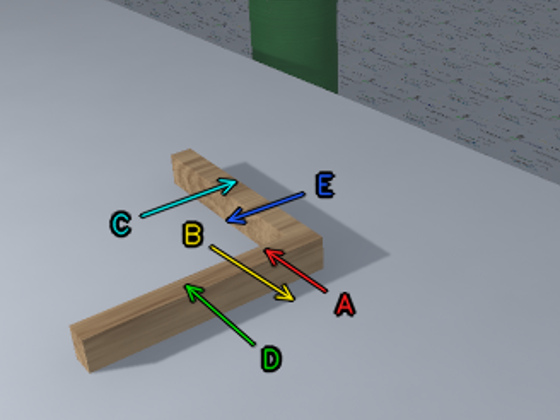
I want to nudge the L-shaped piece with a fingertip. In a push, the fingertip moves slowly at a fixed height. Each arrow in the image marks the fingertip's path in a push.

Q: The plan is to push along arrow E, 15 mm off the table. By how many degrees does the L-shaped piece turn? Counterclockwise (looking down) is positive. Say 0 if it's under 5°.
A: 7
